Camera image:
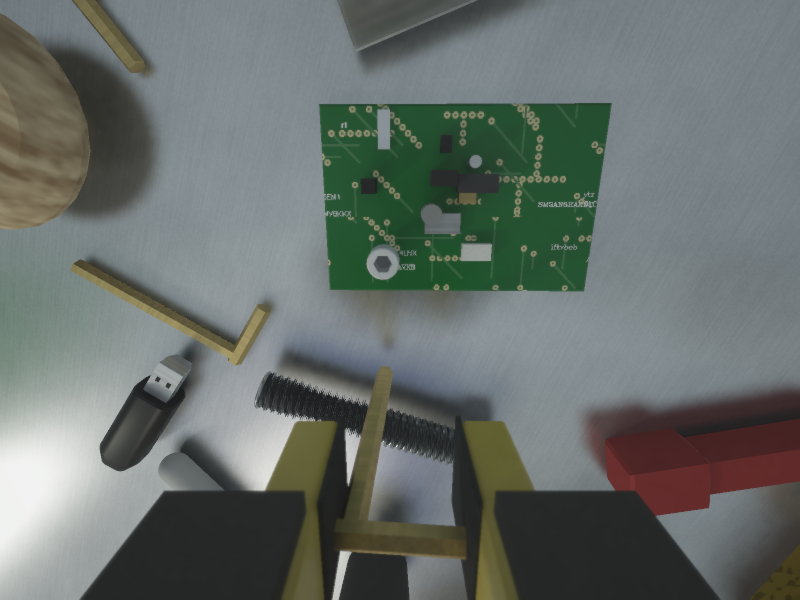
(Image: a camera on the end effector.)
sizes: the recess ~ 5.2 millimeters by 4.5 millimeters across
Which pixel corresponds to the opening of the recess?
[382, 264]
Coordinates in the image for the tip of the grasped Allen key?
[385, 371]
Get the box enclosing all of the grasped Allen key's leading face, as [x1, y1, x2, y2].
[377, 365, 392, 378]
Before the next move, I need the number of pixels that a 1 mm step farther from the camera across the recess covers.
3.6
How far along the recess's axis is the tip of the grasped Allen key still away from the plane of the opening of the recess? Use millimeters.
Can't tell exactly when looking along the axis: roughly 0 to 9 mm. A look from the side would help.
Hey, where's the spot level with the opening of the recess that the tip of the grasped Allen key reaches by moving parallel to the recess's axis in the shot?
[385, 371]
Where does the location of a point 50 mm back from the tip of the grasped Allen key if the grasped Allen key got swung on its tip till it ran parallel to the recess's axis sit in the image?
[369, 510]
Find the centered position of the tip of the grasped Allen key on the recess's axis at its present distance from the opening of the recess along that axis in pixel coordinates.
[382, 264]
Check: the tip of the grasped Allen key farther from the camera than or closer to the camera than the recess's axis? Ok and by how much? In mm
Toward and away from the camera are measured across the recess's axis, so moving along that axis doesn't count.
Farther, 32.0 mm
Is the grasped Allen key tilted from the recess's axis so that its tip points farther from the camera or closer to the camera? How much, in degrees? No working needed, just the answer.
Closer, 2.3°
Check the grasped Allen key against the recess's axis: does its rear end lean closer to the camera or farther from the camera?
Farther
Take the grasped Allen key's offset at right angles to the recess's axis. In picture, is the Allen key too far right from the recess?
Yes
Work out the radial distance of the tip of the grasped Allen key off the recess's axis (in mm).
32.6 mm
